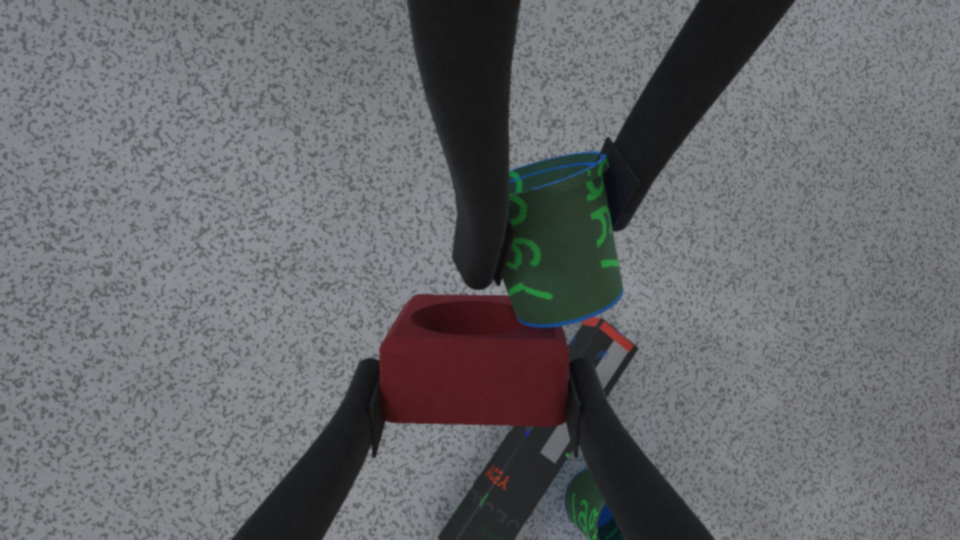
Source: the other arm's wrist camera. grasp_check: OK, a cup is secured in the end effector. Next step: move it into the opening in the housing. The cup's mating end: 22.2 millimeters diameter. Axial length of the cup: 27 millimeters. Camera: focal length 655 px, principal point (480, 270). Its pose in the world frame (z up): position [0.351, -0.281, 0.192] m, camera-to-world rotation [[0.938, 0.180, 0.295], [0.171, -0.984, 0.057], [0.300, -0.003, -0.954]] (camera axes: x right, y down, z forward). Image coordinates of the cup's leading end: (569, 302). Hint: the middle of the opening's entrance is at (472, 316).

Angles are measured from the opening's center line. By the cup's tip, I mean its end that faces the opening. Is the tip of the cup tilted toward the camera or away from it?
away
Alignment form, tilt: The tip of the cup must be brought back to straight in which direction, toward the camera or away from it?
The tip must be brought back 6° toward the camera.
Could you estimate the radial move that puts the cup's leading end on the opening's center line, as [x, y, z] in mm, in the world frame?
[-18.0, -2.9, -7.4]
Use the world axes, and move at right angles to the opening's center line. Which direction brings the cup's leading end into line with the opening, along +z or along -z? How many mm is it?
-z, 7 mm
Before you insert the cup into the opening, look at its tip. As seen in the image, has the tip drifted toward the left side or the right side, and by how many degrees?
The right side, 17 degrees
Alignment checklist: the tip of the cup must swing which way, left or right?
left
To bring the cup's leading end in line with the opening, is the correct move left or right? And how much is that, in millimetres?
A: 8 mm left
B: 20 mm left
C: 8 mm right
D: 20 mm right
B
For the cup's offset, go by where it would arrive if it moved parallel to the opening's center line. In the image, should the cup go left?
Yes
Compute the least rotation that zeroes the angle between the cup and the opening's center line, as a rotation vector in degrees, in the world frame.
[-1, 4, -18]
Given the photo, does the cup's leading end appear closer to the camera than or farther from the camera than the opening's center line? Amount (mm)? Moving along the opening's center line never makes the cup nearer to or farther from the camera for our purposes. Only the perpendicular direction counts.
0 mm
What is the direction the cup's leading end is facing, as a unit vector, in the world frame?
[0.52, -0.83, -0.19]
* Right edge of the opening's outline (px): (534, 317)
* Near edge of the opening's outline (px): (467, 335)
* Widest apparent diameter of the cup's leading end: 110 px
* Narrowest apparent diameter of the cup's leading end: 40 px
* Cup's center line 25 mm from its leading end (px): (536, 185)
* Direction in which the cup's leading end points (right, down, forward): [0.29, 0.91, 0.28]
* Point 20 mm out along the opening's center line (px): (472, 220)
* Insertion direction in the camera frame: [0.00, 0.98, 0.21]
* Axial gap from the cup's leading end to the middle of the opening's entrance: 4 mm
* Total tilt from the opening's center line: 18 degrees
